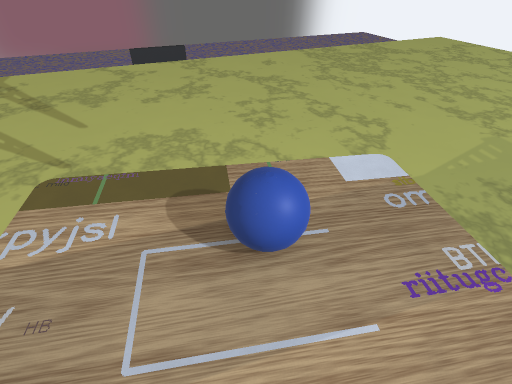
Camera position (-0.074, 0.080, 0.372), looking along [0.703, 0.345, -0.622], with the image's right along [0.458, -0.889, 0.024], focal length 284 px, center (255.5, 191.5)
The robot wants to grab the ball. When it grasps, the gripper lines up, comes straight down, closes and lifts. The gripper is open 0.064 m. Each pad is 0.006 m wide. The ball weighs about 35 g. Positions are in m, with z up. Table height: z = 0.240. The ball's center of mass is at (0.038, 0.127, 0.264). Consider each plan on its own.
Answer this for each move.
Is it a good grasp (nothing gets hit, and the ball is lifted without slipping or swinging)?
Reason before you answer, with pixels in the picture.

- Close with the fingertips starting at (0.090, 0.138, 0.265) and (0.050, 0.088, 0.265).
Open fingertips: (285, 159) and (341, 217)
Their height above the table: 0.025 m
Way in: clear.
Between the pads: nothing. They close 0.007 m to the side of it.
Answer: No

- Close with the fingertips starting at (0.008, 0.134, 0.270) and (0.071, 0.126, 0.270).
Open fingertips: (229, 231) and (292, 172)
Their height above the table: 0.030 m
Way in: clear.
The fingers overlap it by 0.018 m from their tips.
Width at the pads: 0.045 m
Once gripped, the pads press on it about 10° from head-on.
Weight: about 35 g
Center of mass: (267, 209), 0.003 m horizontally from the middle of where it's gripped
The pads can hold that.
Answer: Yes

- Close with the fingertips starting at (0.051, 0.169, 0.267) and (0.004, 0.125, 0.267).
Open fingertips: (218, 172) and (241, 246)
Their height above the table: 0.027 m
Way in: clear.
The fingers overlap it by 0.012 m from their tips.
They only catch its edge, so the first finger pushes it aside.
Answer: No

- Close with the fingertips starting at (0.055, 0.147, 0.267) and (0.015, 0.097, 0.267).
Open fingertips: (250, 179) and (305, 253)
Their height above the table: 0.027 m
Way in: clear.
The fingers overlap it by 0.021 m from their tips.
Width at the pads: 0.047 m
Once gripped, the pads press on it about 10° from head-on.
Weight: about 35 g
Center of mass: (267, 209), 0.001 m horizontally from the middle of where it's gripped
The pads can hold that.
Answer: Yes

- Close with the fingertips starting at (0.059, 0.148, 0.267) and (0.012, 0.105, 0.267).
Open fingertips: (253, 175) and (287, 251)
Their height above the table: 0.027 m
Way in: clear.
The fingers overlap it by 0.021 m from their tips.
Width at the pads: 0.047 m
Once gripped, the pads press on it about 10° from head-on.
Weight: about 35 g
Center of mass: (267, 209), 0.001 m horizontally from the middle of where it's gripped
The pads can hold that.
Answer: Yes
